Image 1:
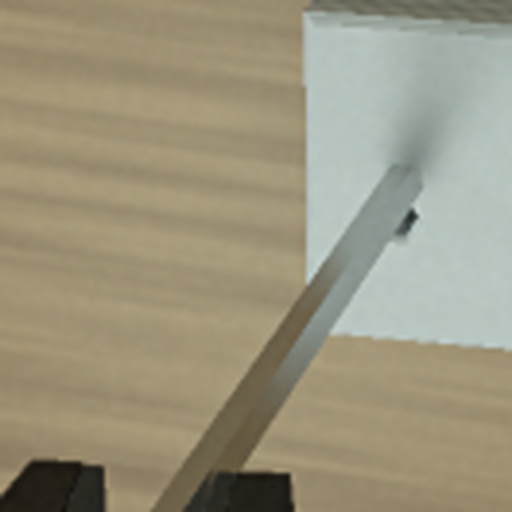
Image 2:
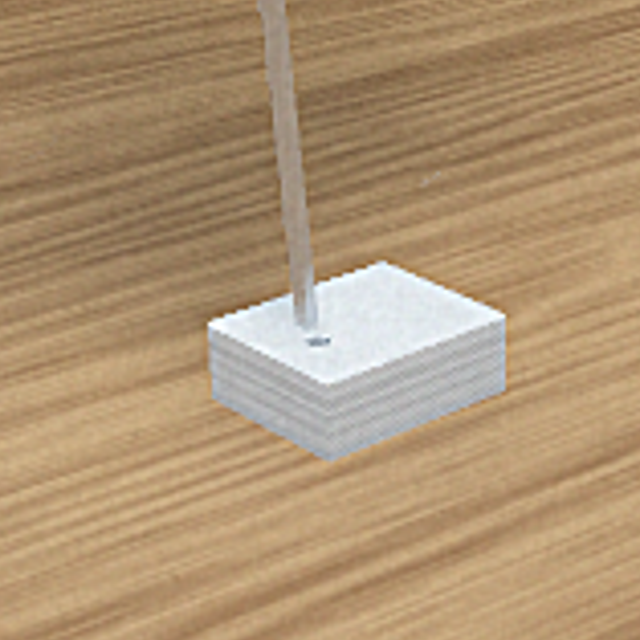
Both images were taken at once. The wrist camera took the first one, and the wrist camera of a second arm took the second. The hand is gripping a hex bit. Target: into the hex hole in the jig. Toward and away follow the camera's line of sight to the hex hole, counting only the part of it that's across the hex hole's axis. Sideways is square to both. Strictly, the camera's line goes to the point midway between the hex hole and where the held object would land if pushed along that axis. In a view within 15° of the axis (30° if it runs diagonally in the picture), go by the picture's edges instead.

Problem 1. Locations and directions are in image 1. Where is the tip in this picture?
(402, 183)
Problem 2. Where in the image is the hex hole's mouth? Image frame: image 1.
(393, 217)
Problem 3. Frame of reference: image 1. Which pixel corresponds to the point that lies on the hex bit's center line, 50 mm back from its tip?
(222, 451)
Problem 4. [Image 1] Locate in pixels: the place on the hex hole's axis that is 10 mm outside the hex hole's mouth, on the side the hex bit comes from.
(374, 261)
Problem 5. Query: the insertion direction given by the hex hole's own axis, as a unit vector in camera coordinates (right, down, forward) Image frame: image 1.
[0.18, -0.56, 0.81]
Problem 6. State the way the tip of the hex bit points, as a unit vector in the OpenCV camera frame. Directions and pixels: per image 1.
[0.27, -0.56, 0.78]
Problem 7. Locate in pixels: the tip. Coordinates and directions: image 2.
(307, 322)
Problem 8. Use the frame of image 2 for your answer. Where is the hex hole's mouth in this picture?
(317, 339)
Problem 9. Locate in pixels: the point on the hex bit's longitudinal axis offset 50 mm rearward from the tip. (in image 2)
(273, 18)
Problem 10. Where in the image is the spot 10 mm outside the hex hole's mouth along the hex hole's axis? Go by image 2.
(315, 280)
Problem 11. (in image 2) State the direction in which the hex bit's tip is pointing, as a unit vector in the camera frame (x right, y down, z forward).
[0.08, 0.83, 0.55]
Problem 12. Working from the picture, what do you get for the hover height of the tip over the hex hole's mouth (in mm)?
1.3 mm
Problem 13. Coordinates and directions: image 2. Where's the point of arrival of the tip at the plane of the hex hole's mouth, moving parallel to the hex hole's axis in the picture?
(307, 330)
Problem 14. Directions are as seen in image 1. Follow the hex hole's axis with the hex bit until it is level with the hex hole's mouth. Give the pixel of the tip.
(405, 178)
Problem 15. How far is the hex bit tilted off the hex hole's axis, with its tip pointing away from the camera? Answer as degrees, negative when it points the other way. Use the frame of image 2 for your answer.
+4
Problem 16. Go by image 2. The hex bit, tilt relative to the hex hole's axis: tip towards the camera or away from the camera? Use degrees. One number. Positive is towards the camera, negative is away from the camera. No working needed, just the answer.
-4
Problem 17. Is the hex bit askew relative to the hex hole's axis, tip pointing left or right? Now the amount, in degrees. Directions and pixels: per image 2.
Right, 4 degrees
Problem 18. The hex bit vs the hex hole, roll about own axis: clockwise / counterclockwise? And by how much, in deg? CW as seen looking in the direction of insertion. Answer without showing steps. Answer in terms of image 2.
0 degrees
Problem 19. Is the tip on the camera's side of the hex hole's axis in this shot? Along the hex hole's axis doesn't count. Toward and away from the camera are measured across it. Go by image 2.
No
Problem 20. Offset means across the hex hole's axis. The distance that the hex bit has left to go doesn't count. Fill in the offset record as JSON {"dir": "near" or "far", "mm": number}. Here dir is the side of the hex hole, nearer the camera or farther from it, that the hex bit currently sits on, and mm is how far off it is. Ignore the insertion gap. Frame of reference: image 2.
{"dir": "far", "mm": 3.6}
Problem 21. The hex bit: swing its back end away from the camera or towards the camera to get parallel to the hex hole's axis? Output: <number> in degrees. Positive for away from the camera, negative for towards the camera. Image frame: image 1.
-3
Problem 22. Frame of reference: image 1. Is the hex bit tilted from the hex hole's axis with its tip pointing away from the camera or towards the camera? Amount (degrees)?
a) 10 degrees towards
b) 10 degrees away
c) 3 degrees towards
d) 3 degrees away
c
